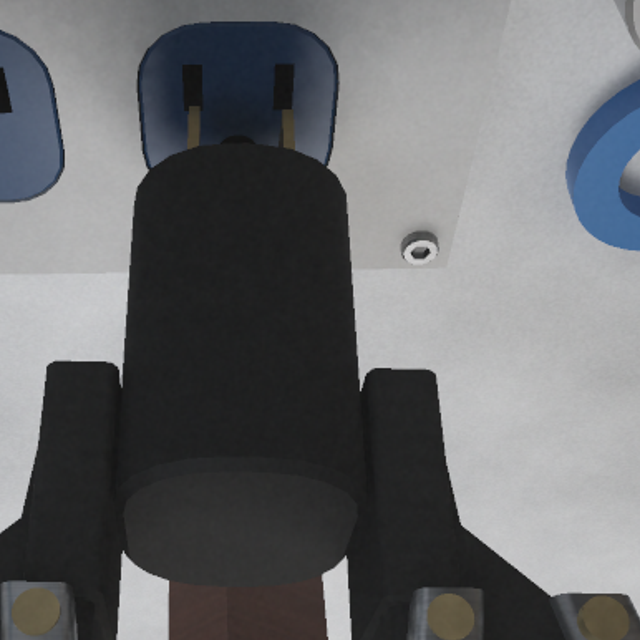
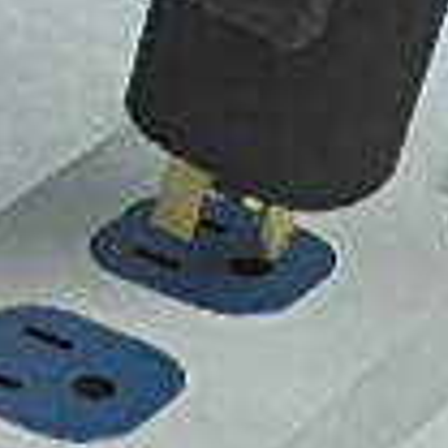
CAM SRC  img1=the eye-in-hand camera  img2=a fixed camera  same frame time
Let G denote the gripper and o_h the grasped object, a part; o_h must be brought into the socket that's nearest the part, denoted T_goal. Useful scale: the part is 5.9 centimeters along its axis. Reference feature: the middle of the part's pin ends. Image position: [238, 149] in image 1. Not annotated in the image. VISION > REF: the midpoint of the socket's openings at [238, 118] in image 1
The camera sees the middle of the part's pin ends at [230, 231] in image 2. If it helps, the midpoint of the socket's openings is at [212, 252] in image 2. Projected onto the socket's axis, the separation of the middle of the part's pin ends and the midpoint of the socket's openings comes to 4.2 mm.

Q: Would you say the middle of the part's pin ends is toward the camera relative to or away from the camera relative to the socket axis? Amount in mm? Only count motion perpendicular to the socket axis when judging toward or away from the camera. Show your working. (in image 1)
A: Image 1: tip at [238, 149], socket at [238, 118]
Image 2: tip at [230, 231], socket at [212, 252]
Let g be the gap along the axis, d the offset away from image 1's camera, and s the offset to the right in image 1
s ≈ -0.1 mm
In image 1 it looks 4.2 mm out along the axis: 0.6 g + 0.8 d = 4.2
In image 2 it looks 3.2 mm out along the axis: 0.87 g - 0.2 d + 0.45 s = 3.2
Solving: g = 4.2 mm, d = 2.1 mm
Answer: away, 2.1 mm

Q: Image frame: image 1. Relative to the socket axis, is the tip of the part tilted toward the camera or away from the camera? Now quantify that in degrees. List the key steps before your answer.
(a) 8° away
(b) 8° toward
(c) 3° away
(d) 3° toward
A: If it were straight, the part would be seen about 38° from end-on
It's seen about 46° from end-on
Its tail end leans 46 - 38 = 8° away from the camera, so its tip points toward the camera
Answer: b

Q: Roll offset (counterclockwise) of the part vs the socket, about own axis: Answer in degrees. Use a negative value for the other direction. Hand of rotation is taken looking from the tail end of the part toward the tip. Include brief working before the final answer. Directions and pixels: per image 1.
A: Across its tip, its midline runs from [188, 147] to [288, 150]
Matched to the socket, that would run from [188, 148] to [288, 149]
So it's rolled about 2° clockwise
Answer: -2

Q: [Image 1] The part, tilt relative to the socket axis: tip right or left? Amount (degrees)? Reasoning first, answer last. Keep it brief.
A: Tip at [238, 149]
50 mm back along its center line: [238, 464]
If it were straight, that would be at [251, 433]
The difference has a component of 14.5 px left
At about 8.69 px/mm, that's 14.5 / 8.69 = 1.7 mm
Its tail end leans asin(1.7 / 50) = 2° that way, so its tip points right
Answer: right, 2°
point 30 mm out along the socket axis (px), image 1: [244, 266]
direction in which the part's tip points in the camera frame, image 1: [0.00, -0.87, 0.50]
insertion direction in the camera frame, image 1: [-0.03, -0.79, 0.61]
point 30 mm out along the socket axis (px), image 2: [241, 55]
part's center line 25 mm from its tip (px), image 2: [274, 77]
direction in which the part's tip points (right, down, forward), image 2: [-0.10, 0.73, 0.67]
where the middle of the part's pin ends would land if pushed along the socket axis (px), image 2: [226, 258]
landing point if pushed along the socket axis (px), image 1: [237, 130]

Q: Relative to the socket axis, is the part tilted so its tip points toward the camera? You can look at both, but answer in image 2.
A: no

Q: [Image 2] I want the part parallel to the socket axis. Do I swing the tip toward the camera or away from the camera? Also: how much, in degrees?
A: toward, 5°
